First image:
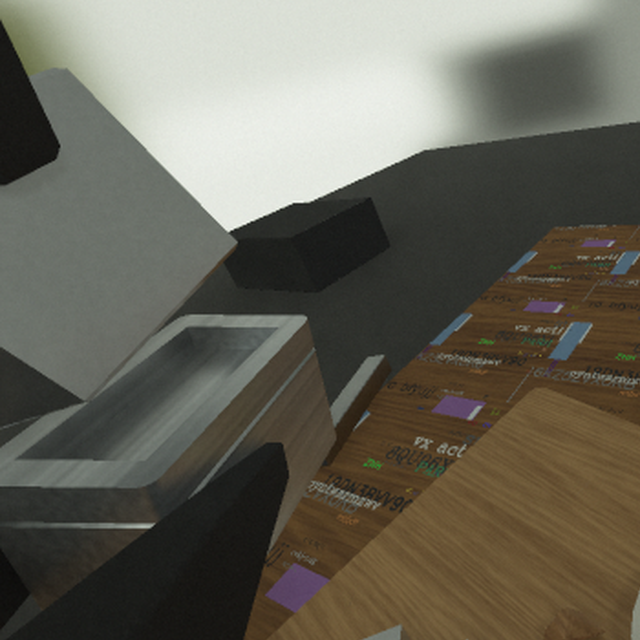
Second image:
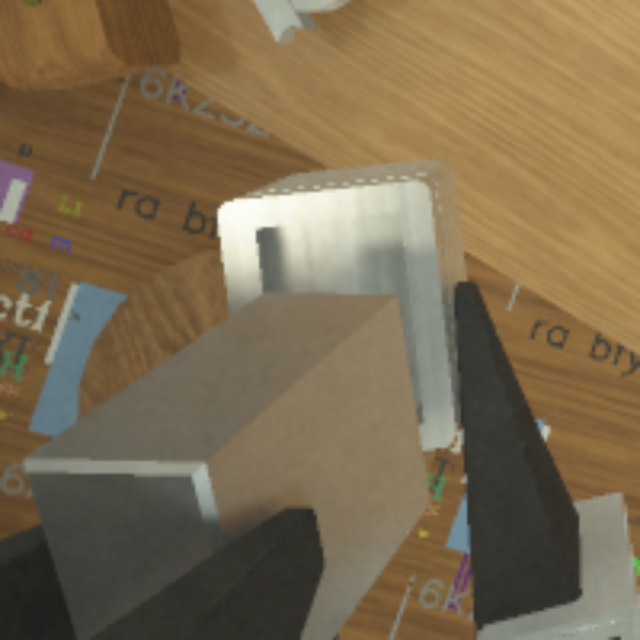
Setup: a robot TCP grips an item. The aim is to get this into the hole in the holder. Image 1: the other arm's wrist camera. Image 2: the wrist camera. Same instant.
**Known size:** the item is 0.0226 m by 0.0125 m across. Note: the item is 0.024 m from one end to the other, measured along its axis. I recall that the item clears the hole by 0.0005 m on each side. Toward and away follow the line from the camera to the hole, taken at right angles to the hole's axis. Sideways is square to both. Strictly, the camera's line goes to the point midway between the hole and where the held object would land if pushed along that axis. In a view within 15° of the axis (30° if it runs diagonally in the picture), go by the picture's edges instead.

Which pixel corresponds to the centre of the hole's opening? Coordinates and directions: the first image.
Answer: (170, 381)

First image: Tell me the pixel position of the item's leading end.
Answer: (135, 326)

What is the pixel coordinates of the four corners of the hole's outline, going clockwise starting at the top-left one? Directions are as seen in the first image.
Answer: (14, 459), (187, 326), (278, 327), (145, 460)

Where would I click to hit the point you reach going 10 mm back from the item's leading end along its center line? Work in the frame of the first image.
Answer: (48, 258)

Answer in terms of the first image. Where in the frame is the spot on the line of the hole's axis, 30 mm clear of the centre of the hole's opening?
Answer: (75, 140)

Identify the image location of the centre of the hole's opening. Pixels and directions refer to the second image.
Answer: (342, 329)

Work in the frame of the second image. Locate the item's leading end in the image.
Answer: (354, 397)

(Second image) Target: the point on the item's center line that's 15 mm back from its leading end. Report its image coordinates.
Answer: (240, 510)

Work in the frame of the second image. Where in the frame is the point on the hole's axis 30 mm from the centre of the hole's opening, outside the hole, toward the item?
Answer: (244, 448)

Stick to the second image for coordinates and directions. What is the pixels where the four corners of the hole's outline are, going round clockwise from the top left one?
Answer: (255, 228), (400, 211), (423, 423), (282, 450)

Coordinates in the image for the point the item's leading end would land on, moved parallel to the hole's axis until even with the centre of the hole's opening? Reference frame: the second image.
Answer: (376, 360)

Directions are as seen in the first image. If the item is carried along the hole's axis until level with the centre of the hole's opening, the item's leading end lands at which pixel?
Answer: (167, 405)

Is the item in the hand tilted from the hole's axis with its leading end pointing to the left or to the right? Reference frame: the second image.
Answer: Right

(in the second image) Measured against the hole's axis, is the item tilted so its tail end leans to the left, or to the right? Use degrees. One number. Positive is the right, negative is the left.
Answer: -21

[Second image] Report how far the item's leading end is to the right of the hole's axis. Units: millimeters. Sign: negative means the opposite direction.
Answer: 3.2

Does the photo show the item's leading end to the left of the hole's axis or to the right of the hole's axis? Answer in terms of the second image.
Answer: Right

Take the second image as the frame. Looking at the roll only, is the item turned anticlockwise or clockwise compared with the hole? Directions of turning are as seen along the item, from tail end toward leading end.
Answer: Clockwise

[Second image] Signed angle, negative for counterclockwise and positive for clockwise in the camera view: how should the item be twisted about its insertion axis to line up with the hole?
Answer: -2°

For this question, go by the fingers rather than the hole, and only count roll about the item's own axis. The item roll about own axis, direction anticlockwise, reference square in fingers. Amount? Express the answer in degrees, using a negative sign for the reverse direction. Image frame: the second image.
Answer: 0

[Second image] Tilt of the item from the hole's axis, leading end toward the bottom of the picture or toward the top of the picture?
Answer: Up

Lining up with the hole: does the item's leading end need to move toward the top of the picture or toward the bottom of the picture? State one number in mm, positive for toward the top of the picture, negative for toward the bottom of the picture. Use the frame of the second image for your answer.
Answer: 3.8

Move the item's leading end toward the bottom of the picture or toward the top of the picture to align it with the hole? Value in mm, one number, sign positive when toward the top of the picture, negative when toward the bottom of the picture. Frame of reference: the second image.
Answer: 3.8

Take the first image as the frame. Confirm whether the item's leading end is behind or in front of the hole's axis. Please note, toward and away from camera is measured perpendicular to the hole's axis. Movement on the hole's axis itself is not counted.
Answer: In front

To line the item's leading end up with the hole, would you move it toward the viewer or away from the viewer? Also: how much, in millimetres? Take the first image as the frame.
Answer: 4.8 mm away
